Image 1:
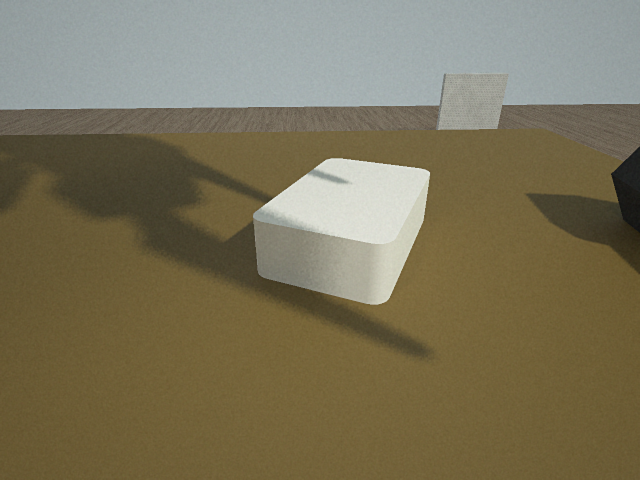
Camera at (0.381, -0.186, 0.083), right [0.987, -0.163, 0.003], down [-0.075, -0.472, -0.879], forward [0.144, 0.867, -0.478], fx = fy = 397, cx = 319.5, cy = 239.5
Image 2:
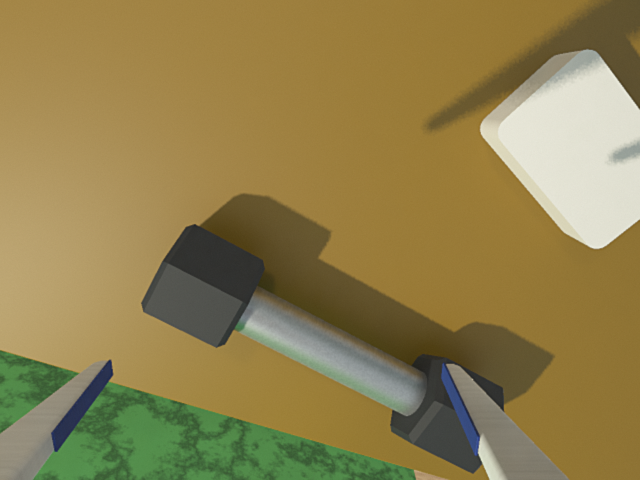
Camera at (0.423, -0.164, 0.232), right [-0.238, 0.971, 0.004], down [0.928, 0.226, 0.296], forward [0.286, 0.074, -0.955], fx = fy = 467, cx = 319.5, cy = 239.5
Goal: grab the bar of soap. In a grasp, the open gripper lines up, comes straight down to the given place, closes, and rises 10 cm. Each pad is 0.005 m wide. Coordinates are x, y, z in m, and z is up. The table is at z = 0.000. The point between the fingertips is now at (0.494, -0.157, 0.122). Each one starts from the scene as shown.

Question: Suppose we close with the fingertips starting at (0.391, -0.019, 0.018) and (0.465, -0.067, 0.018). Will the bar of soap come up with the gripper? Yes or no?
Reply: Yes

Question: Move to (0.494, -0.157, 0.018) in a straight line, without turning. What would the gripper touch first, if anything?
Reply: The dumbbell

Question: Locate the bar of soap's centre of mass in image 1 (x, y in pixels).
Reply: (351, 216)

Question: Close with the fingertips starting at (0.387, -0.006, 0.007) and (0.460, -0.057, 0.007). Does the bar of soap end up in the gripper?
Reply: Yes.

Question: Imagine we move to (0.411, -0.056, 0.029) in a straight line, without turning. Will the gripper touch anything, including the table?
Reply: No.

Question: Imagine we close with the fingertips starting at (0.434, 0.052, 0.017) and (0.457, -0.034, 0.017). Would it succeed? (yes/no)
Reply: no

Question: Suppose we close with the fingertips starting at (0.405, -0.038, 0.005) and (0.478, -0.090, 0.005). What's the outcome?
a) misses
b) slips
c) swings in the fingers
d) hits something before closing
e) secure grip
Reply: d

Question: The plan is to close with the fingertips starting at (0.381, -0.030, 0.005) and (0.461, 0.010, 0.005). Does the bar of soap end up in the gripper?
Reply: No.
